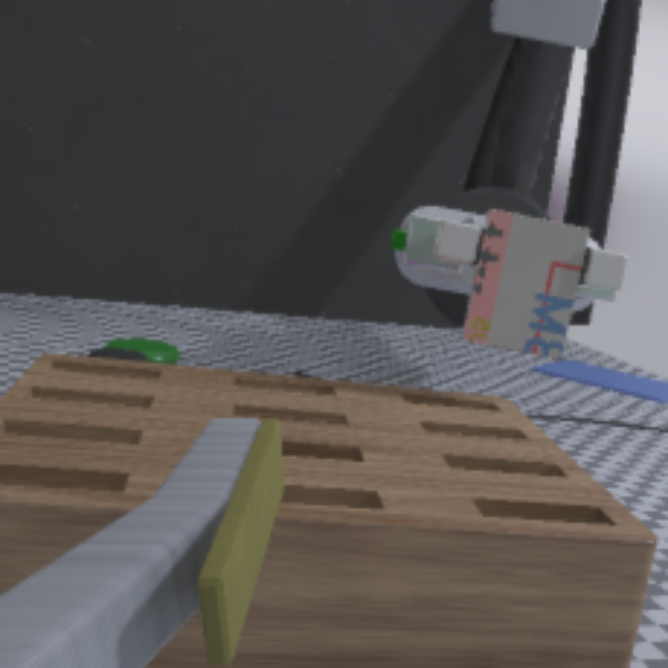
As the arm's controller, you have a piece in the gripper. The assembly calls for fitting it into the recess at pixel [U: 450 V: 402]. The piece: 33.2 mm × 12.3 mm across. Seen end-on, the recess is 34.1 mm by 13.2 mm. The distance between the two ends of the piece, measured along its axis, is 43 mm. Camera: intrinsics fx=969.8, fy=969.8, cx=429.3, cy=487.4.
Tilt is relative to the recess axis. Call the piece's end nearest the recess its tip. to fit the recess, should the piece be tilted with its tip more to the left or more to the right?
right

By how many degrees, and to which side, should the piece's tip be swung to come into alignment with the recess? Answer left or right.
3 degrees, right

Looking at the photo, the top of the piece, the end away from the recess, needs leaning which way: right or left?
left

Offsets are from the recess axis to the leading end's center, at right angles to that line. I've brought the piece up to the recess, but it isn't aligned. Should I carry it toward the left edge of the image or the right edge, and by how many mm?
The left edge, 17 mm

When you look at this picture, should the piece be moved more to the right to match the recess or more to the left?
left

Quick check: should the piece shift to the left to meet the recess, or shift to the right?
It should shift to the left.

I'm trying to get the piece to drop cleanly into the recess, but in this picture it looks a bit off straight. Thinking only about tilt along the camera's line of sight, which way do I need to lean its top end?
Toward the camera
